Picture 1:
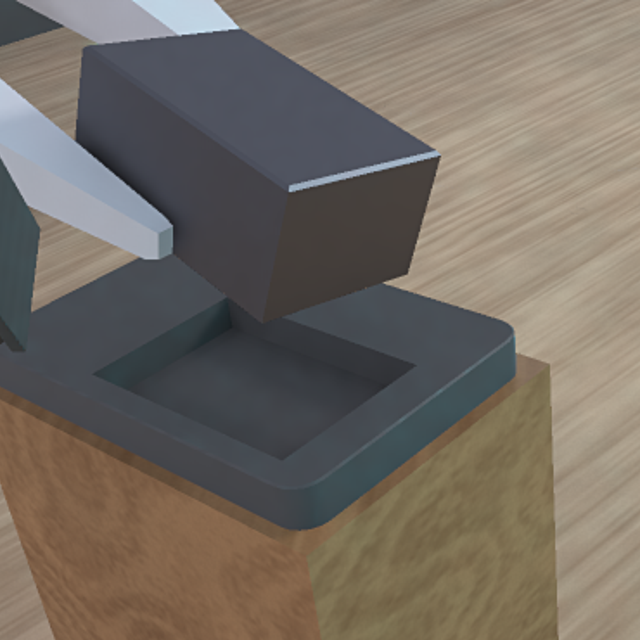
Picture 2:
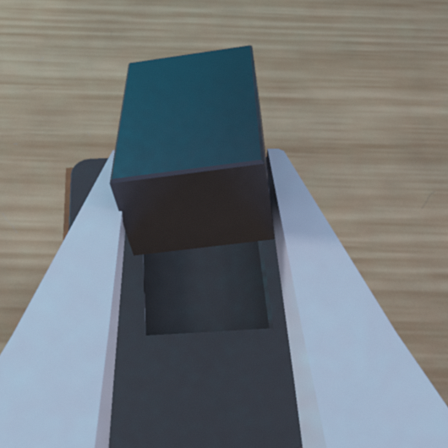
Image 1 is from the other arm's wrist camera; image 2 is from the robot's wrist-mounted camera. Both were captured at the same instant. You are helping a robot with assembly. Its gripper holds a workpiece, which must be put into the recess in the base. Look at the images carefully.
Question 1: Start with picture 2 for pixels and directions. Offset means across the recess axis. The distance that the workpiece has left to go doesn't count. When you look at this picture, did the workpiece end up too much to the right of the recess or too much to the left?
left
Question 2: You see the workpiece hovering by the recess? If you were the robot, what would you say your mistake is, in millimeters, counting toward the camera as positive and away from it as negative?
-3.8 mm
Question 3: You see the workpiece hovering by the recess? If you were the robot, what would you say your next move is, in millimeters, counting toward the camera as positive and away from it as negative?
+3.8 mm
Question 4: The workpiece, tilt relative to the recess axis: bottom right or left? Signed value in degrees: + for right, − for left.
11.7
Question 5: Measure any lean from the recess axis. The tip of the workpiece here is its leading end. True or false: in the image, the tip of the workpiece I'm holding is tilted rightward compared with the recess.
True
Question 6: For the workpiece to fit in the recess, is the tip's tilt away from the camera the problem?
No
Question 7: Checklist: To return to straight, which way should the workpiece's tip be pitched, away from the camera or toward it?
The tip should be pitched 15.4° away from the camera.
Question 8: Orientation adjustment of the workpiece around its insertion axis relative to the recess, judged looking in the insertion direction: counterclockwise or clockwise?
counterclockwise
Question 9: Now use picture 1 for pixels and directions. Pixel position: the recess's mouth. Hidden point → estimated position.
x=251, y=369
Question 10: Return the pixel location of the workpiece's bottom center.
x=239, y=227
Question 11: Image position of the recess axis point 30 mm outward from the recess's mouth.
x=222, y=221
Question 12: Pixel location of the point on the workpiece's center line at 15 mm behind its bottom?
x=253, y=147
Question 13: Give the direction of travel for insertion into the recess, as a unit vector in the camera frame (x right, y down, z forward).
[0.10, 0.83, 0.55]
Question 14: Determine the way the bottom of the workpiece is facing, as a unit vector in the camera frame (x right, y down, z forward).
[-0.23, 0.78, 0.58]
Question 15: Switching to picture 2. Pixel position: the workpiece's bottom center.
x=203, y=181
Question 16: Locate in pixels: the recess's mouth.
x=202, y=249
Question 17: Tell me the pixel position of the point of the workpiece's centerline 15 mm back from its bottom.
x=193, y=134
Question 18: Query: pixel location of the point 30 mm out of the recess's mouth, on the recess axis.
x=206, y=192
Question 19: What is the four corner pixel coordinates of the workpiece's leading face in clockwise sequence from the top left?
x=149, y=134, x=259, y=119, x=272, y=239, x=137, y=255
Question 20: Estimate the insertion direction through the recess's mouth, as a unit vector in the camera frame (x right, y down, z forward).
[-0.03, 0.54, 0.84]
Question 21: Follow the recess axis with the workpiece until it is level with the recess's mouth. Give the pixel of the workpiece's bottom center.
x=201, y=237
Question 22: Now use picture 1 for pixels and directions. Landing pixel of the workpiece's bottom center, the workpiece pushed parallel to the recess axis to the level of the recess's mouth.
x=266, y=374
